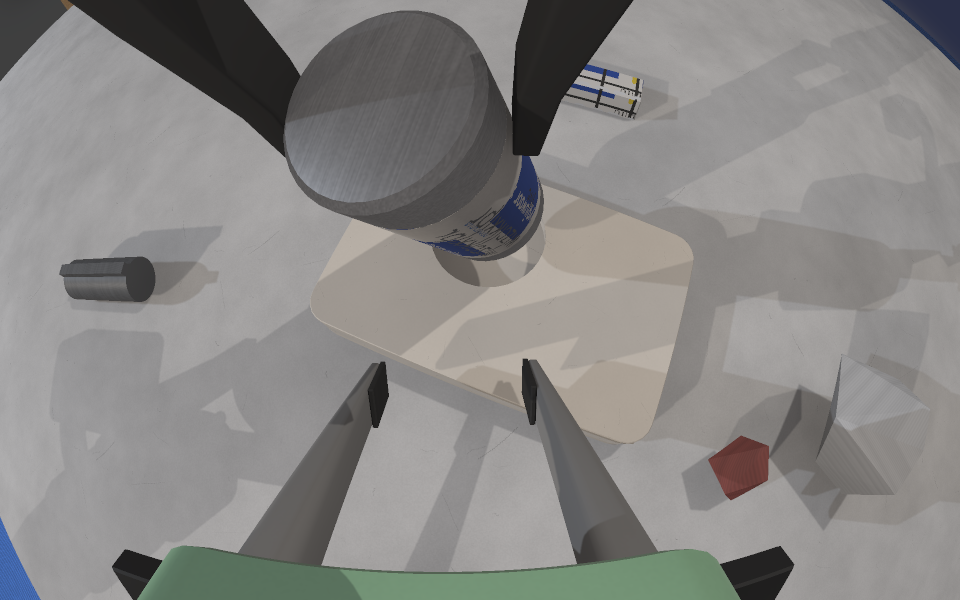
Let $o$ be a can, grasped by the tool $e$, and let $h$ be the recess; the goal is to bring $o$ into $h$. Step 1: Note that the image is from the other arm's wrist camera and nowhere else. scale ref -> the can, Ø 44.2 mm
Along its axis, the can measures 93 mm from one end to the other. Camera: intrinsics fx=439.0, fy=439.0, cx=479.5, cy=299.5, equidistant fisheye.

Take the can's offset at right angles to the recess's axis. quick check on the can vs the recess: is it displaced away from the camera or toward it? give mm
toward the camera, 2.7 mm
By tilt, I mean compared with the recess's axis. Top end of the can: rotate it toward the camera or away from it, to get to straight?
Away
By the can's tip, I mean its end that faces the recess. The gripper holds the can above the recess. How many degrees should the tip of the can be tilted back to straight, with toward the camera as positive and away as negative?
+19°
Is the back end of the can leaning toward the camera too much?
Yes
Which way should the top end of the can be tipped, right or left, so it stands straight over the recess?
It should be tipped right.
